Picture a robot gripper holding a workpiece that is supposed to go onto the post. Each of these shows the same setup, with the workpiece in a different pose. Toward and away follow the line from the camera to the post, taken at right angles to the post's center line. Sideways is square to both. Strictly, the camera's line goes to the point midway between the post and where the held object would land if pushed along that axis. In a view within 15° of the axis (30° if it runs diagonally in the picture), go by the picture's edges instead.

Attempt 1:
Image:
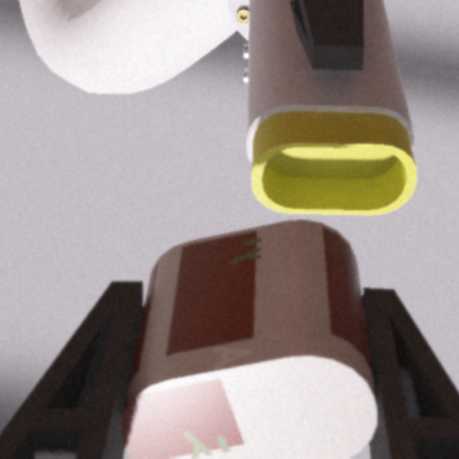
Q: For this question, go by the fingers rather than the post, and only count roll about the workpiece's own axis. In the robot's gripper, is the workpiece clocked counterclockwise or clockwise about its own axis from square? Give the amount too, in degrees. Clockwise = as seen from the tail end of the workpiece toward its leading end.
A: counterclockwise, 16°
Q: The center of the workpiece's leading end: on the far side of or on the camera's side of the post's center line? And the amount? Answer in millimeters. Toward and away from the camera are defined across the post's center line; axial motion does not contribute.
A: camera's side, 1 mm
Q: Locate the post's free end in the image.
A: (334, 180)
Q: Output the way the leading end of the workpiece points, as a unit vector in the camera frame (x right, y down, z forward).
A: [-0.01, -0.46, 0.89]

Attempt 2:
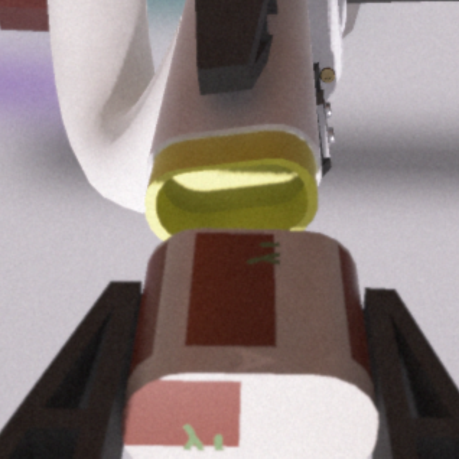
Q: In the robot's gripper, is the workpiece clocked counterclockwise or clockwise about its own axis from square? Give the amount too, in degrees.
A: 0°
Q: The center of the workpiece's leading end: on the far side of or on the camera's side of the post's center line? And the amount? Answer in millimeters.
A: far side, 3 mm
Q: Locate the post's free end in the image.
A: (231, 204)
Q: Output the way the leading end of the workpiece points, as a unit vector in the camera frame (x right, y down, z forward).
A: [-0.02, -0.49, 0.87]

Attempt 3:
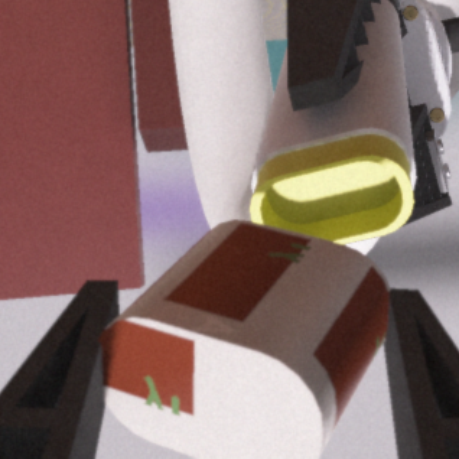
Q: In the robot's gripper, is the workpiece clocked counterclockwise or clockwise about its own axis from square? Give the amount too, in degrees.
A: 0°
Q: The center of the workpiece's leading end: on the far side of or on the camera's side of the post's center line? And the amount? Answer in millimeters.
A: far side, 2 mm
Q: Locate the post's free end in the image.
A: (331, 205)
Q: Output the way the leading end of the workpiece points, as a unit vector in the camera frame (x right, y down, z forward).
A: [0.39, -0.32, 0.86]

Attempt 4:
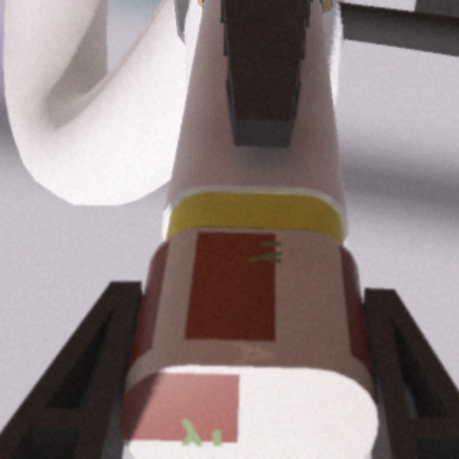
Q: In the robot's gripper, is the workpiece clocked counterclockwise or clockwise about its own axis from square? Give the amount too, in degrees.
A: 0°
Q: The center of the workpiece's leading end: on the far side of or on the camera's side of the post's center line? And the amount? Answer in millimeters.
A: 0 mm
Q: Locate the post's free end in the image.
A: (254, 268)
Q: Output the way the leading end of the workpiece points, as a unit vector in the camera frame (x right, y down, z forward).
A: [-0.01, -0.46, 0.89]

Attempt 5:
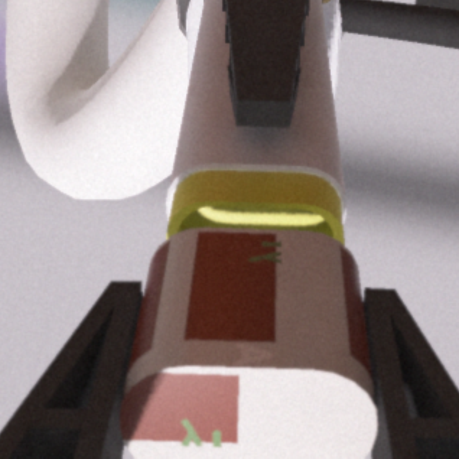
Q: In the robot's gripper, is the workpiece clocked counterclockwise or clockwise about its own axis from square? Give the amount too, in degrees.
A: 0°
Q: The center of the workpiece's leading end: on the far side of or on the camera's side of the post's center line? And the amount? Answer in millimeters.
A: 0 mm
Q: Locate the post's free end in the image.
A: (255, 243)
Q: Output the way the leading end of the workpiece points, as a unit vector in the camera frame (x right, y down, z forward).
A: [0.00, -0.46, 0.89]

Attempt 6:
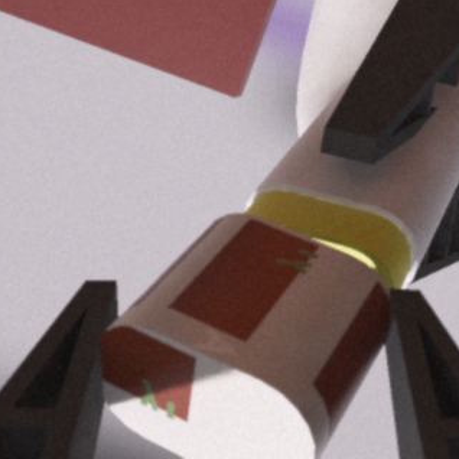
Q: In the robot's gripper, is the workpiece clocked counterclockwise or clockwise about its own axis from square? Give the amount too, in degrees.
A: clockwise, 7°
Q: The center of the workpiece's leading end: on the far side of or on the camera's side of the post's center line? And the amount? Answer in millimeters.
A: camera's side, 2 mm
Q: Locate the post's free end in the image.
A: (306, 273)
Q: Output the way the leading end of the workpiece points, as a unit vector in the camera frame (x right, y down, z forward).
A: [0.42, -0.39, 0.81]
